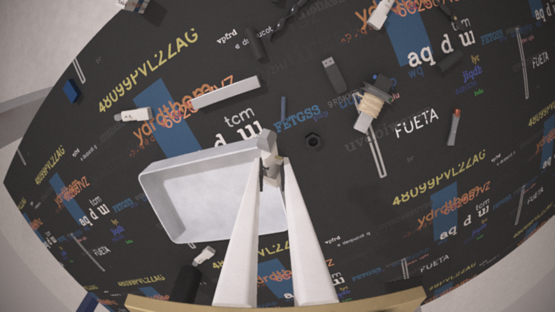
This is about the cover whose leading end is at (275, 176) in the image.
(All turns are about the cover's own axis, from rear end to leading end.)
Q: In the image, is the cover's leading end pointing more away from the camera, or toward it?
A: away
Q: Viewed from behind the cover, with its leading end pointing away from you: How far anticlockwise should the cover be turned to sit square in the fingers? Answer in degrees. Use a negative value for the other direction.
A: +23.6
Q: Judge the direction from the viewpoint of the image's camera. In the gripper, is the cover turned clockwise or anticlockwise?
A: clockwise
